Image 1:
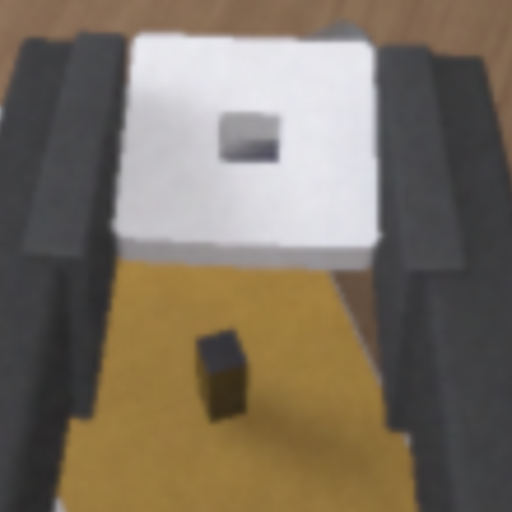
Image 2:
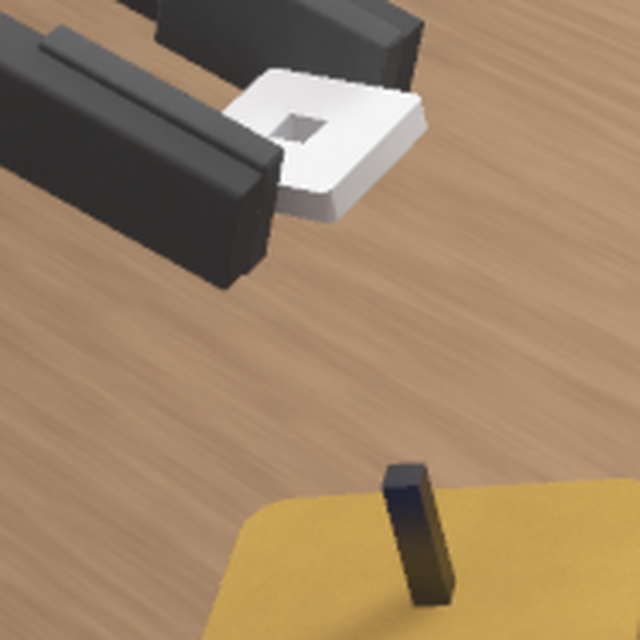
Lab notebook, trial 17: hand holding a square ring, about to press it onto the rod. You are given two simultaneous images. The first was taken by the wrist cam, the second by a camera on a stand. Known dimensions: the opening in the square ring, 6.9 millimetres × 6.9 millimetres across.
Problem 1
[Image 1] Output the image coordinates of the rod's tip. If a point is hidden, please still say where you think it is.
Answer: [221, 350]
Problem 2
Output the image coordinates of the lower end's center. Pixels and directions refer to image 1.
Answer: [248, 163]
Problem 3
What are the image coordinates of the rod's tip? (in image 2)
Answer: [403, 474]
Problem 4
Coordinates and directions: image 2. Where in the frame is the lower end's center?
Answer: [305, 161]
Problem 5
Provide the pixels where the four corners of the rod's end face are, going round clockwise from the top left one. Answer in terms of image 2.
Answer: [388, 464], [425, 462], [418, 485], [380, 487]
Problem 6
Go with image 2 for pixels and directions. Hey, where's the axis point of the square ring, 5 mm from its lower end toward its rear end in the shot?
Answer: [298, 133]
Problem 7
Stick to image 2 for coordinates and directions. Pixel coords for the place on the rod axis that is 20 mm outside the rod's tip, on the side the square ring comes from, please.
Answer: [376, 375]
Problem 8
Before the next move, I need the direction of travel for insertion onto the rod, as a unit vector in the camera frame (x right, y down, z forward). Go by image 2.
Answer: [0.10, 0.79, 0.61]
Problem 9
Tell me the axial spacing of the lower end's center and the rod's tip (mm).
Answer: 62.7 mm
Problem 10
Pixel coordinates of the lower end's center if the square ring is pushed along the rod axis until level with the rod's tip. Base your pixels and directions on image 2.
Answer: [392, 487]
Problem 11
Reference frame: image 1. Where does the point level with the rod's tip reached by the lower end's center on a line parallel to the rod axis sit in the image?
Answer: [244, 351]
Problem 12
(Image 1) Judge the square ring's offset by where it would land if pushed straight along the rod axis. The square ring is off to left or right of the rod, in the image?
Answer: Right
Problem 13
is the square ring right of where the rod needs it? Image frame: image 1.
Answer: yes
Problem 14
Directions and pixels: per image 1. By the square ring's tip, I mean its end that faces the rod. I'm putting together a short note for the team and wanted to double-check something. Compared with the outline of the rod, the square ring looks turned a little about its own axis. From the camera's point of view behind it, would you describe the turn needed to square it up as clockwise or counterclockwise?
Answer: Counterclockwise
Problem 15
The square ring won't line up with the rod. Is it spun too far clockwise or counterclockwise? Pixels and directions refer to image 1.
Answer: It's spun 21° too far clockwise.
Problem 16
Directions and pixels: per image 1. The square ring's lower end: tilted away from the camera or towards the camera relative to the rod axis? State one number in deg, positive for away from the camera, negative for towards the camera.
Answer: -3
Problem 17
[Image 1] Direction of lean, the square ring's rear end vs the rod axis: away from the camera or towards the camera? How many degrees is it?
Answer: away, 3°
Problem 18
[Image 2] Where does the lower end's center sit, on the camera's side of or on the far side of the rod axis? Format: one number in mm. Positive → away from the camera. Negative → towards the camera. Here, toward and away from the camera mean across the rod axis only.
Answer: -2.7
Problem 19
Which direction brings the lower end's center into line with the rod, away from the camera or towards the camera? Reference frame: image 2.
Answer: away
